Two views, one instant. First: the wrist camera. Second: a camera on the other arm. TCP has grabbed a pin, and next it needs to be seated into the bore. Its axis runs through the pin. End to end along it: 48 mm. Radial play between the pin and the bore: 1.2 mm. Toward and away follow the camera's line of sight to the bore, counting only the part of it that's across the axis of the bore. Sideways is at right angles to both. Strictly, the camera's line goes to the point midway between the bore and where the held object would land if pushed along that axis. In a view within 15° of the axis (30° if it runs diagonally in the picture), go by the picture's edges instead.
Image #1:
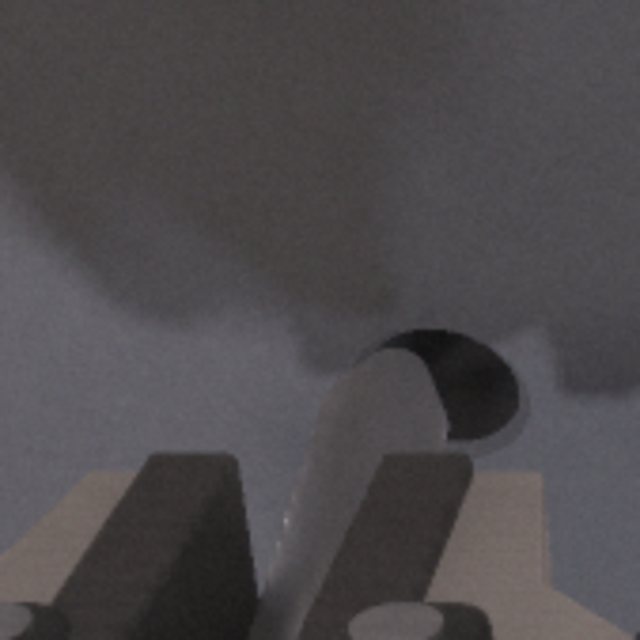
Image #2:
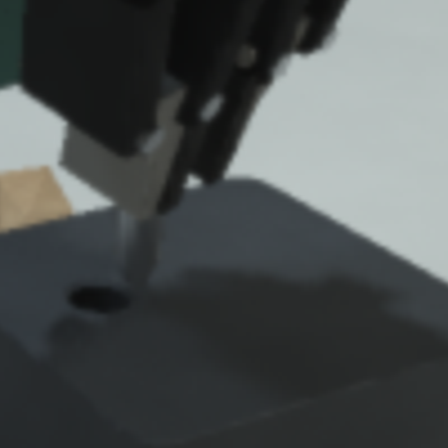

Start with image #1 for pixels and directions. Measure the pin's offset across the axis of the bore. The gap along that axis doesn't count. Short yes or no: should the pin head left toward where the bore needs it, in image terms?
No
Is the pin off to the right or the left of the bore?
It's off to the left.
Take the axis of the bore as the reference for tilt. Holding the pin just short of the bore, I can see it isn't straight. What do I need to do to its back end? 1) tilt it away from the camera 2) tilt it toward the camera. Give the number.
1
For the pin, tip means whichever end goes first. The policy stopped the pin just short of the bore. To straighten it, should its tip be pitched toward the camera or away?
Its tip should be pitched toward the camera.
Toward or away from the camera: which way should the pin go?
Away from the camera
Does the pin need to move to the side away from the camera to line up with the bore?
Yes
